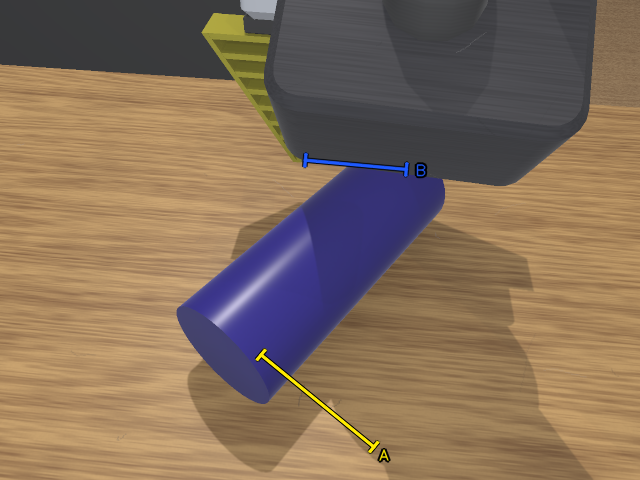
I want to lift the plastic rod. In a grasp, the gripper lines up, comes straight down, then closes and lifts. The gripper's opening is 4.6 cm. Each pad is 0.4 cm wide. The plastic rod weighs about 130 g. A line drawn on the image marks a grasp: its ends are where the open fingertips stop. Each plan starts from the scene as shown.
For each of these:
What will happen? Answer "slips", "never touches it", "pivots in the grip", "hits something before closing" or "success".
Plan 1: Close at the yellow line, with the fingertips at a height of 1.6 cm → hits something before closing
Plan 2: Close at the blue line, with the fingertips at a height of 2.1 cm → slips
